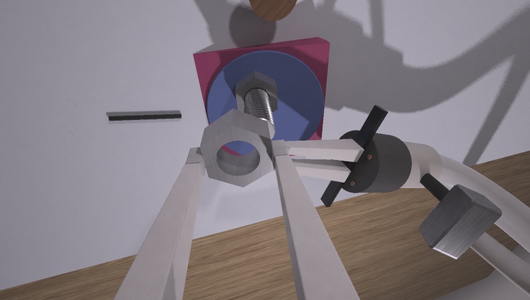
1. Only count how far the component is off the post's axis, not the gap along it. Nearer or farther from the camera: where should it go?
farther
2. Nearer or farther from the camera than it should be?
nearer
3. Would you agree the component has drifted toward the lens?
Yes
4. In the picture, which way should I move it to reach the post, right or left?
right
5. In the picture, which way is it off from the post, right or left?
left
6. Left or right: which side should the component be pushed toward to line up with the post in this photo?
right
